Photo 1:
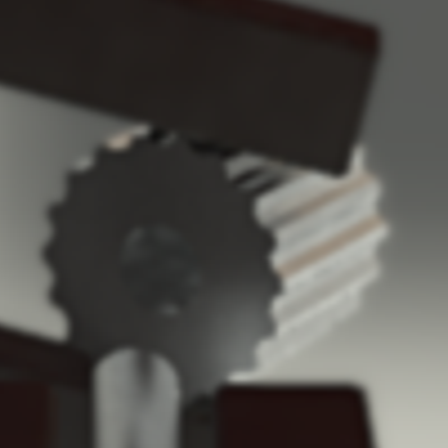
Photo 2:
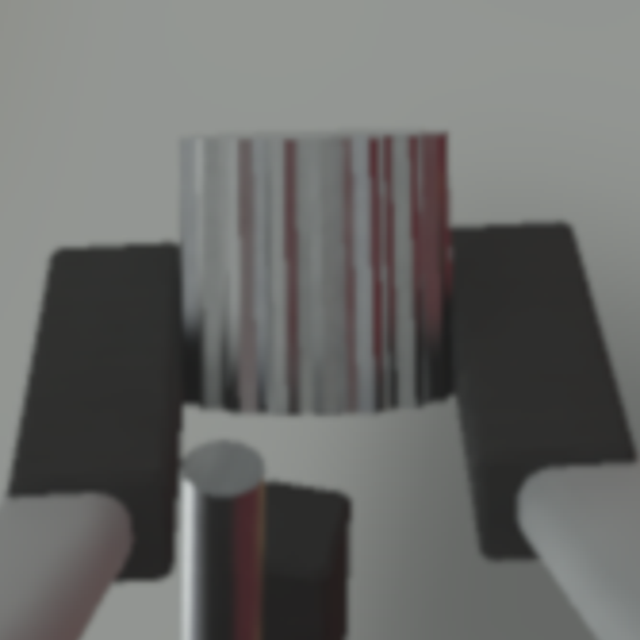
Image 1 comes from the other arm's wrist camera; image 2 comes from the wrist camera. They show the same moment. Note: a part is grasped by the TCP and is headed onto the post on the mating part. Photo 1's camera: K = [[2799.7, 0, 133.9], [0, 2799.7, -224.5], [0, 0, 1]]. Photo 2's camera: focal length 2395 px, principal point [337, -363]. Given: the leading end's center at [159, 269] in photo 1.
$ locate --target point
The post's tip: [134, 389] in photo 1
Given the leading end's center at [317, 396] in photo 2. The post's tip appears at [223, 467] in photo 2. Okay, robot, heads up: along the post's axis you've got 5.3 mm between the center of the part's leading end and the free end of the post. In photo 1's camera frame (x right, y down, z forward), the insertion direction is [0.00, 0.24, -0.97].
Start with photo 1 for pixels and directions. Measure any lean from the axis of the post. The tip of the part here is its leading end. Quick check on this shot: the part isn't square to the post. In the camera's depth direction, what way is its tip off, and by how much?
Toward the camera, 9.6°
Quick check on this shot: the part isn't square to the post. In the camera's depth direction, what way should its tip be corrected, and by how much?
Away from the camera, 9.6°
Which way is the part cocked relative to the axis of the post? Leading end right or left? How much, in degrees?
27.8° left
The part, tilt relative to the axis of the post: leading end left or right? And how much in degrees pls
27.8° left
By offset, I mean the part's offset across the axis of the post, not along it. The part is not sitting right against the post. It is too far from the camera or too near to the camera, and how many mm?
Too near to the camera, by 5.8 mm.
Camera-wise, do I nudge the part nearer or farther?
farther
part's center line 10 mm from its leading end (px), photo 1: [227, 235]
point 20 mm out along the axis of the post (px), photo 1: [134, 259]
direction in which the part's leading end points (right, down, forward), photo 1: [-0.47, 0.07, -0.88]
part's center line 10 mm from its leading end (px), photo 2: [314, 236]
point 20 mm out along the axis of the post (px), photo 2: [226, 199]
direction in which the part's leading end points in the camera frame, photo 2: [0.02, 0.98, -0.17]
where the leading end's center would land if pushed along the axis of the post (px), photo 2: [315, 465]
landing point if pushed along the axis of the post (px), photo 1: [160, 304]
